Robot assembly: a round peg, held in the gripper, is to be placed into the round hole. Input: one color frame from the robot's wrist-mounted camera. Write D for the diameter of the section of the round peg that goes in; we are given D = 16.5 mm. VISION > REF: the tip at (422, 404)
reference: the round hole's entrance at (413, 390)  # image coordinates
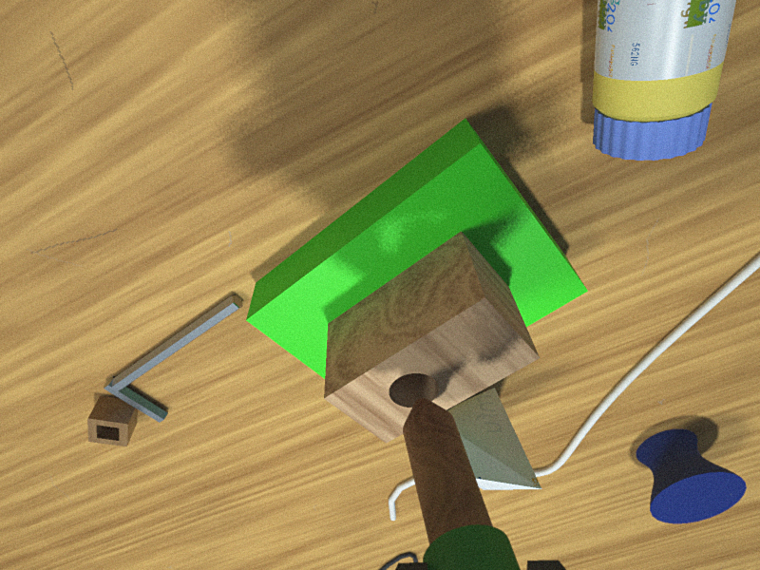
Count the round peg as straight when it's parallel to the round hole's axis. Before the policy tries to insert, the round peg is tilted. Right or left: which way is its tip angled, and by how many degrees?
Left, 6 degrees

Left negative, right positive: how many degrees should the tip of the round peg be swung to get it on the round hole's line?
6°

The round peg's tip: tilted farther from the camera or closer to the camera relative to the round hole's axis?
Farther

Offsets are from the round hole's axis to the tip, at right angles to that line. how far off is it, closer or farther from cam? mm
farther, 2 mm
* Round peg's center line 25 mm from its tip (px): (440, 466)
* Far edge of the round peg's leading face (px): (422, 410)
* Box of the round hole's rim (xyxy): [388, 373, 438, 407]
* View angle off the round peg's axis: 46°
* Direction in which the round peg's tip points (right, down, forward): [-0.14, -0.51, 0.85]

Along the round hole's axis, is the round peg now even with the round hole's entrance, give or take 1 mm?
No
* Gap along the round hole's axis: 5 mm
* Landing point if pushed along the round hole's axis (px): (420, 393)
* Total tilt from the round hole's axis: 7°
